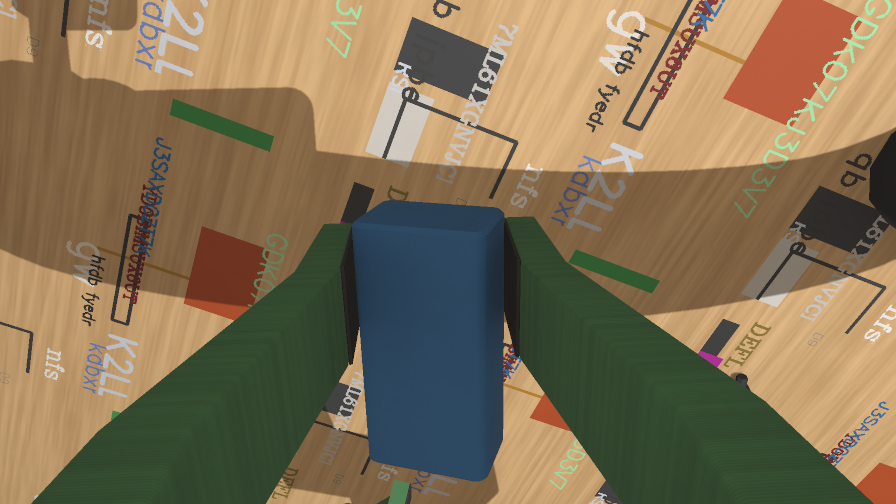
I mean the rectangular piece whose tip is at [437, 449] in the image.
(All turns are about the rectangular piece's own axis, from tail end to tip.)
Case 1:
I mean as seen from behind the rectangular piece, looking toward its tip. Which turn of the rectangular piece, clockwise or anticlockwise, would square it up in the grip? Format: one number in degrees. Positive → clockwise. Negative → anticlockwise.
-20
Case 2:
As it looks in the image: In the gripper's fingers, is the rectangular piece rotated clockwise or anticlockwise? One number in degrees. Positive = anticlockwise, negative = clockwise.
-20
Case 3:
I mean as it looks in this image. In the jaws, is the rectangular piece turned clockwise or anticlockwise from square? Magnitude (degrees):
clockwise, 20°
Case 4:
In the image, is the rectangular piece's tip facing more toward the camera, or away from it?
away
